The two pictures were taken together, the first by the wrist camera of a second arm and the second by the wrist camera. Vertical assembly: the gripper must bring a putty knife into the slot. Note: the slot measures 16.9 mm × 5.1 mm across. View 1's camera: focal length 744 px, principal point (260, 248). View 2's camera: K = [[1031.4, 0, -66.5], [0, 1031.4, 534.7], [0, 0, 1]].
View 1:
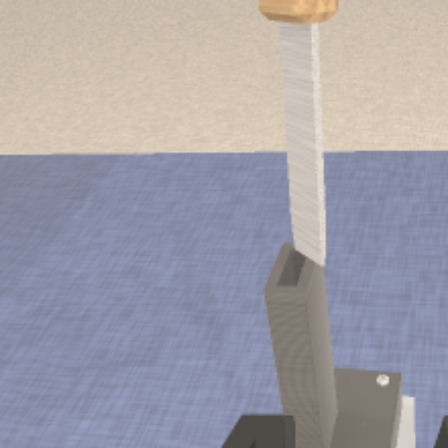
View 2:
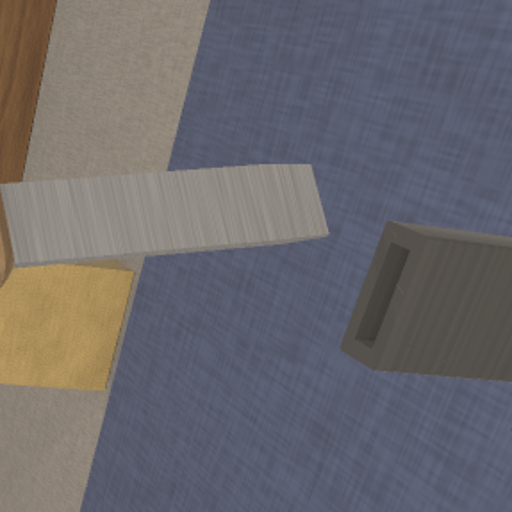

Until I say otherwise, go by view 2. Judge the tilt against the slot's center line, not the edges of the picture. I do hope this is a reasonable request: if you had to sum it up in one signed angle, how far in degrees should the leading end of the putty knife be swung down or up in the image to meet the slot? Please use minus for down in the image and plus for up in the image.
-11°
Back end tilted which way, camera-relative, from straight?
Away from the camera.
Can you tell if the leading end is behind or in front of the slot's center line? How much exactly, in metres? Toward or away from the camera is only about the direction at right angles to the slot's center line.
0.006 m behind
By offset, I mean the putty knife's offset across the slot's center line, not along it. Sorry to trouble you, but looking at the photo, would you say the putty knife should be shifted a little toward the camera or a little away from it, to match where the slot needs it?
toward
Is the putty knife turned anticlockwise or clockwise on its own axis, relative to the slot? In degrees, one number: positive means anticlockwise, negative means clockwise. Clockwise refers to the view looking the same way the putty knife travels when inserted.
43
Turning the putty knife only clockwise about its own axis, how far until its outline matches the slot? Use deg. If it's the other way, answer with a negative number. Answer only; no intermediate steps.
43
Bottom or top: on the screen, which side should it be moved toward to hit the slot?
bottom
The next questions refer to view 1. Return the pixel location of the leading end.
(309, 257)
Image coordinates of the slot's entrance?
(293, 267)
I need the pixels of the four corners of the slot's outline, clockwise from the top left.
(290, 248), (309, 249), (295, 286), (276, 285)
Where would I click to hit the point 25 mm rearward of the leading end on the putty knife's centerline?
(304, 156)
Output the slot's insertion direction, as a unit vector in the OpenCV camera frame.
[0.13, 0.83, 0.54]
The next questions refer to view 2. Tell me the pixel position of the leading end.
(318, 200)
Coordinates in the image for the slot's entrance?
(381, 296)
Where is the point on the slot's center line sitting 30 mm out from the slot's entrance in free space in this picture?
(224, 279)
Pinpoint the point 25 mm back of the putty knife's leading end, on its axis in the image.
(178, 211)
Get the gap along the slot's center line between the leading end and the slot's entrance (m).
0.012
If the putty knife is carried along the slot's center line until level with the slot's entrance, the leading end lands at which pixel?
(380, 208)
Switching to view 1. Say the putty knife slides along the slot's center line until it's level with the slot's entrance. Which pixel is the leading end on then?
(314, 297)
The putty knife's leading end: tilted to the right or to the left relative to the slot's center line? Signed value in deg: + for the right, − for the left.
-3
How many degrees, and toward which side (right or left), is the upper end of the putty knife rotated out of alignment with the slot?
3° to the right
